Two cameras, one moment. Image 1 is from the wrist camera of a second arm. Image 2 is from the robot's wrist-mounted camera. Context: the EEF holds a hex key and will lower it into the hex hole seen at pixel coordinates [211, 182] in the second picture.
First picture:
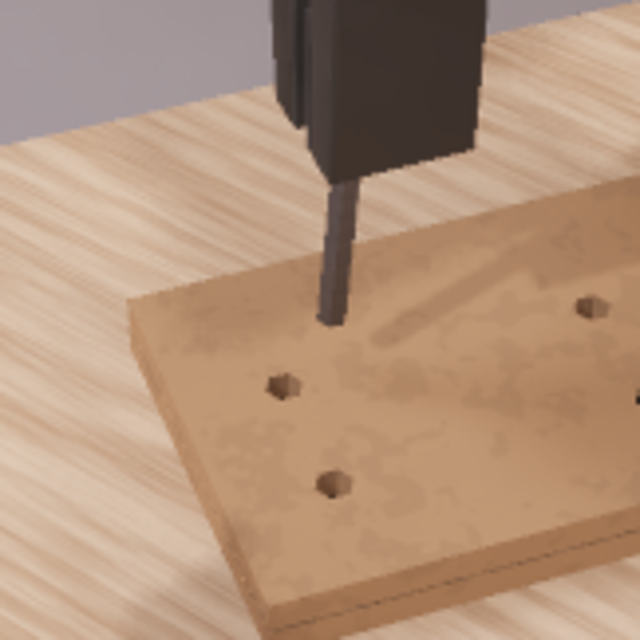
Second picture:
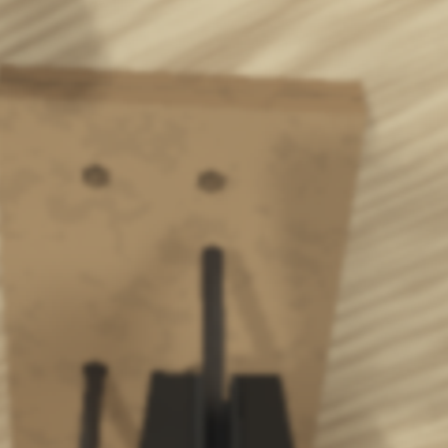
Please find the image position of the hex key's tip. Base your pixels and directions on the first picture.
[331, 319]
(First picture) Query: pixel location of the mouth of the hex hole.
[284, 386]
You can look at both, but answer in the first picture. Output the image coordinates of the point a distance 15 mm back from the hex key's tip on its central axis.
[343, 195]
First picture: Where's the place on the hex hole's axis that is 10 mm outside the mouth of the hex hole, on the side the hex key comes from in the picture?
[282, 310]
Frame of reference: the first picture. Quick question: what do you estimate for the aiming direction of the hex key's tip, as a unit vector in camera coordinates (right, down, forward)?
[-0.04, 0.80, 0.60]
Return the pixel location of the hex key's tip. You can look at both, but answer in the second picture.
[212, 252]
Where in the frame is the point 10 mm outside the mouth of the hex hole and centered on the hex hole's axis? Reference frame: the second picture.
[211, 235]
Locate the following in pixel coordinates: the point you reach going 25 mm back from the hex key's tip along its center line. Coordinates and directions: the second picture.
[214, 420]
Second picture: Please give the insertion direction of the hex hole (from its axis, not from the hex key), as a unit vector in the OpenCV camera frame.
[-0.01, -0.67, 0.74]
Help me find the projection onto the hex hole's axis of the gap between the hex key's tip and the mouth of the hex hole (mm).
7.0 mm
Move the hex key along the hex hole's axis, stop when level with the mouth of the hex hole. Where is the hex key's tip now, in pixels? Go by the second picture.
[211, 215]
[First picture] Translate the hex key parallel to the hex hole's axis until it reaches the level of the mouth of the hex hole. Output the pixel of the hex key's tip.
[331, 371]
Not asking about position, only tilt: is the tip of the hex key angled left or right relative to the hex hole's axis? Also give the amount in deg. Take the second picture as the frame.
0°
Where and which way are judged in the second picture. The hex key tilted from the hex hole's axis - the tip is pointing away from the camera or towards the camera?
Towards
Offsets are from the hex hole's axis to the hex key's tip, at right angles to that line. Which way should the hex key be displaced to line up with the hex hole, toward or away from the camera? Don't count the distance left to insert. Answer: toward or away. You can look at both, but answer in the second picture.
toward
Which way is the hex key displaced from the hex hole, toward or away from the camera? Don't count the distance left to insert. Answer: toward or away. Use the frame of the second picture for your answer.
away
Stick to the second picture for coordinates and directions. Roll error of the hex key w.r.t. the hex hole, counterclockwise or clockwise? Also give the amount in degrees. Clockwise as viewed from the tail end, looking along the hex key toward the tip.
Can't tell exactly from this view: somewhere between 17° clockwise and 17° counterclockwise. I'd look again from closer, or from another side.
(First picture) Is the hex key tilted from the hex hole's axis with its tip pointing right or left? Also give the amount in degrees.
Left, 5°
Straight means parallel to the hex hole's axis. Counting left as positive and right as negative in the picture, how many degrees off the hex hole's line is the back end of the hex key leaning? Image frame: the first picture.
-5°
